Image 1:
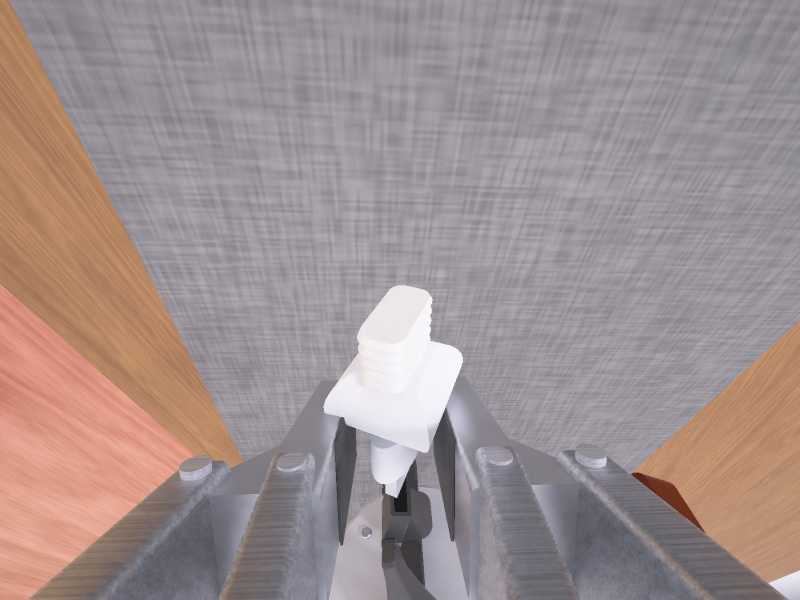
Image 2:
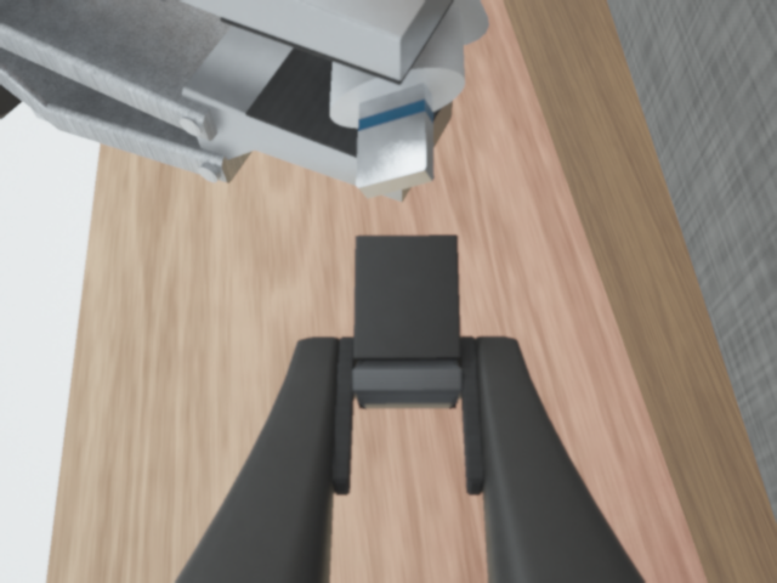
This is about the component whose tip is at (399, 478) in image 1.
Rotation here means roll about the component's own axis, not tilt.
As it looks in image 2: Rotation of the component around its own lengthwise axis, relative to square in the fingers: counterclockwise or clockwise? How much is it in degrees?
counterclockwise, 24°
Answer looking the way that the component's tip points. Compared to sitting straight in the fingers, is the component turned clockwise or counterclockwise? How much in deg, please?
clockwise, 24°
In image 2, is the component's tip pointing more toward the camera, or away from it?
toward
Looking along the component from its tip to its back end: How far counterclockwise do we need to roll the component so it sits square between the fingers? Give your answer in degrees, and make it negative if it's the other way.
-24
